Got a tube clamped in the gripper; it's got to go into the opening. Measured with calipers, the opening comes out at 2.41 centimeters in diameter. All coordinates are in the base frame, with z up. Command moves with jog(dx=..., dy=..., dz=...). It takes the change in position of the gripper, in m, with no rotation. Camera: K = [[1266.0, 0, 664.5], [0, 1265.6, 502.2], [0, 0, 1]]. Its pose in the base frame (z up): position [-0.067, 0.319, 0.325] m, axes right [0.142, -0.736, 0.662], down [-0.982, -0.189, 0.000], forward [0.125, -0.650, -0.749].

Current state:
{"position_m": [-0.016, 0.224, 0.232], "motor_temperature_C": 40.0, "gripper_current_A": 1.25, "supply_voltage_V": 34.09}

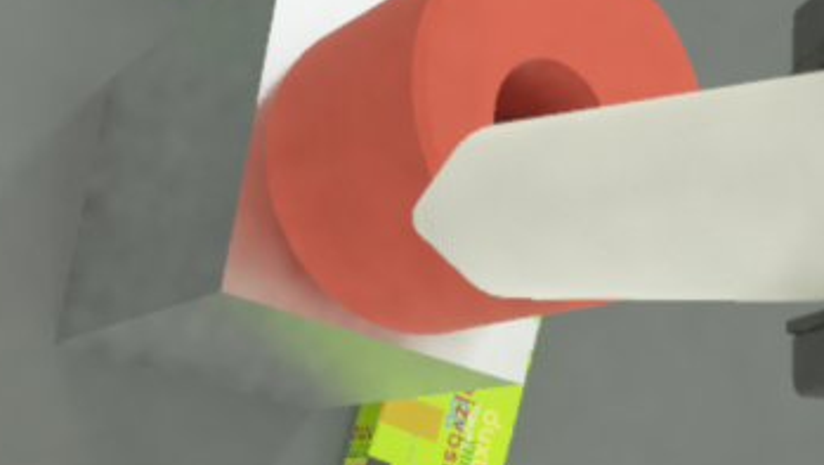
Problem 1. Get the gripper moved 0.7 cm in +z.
jog(dx=0.000, dy=0.000, dz=0.007)
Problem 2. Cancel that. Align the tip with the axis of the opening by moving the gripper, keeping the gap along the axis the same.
jog(dx=0.024, dy=-0.022, dz=0.000)
